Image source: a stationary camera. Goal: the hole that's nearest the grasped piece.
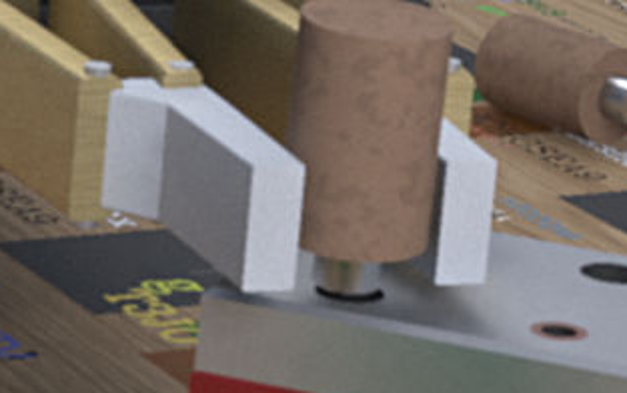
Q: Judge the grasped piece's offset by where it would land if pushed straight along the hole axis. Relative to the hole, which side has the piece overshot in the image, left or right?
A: Left

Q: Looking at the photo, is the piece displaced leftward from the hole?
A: Yes

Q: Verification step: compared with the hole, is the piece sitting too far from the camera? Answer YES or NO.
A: NO
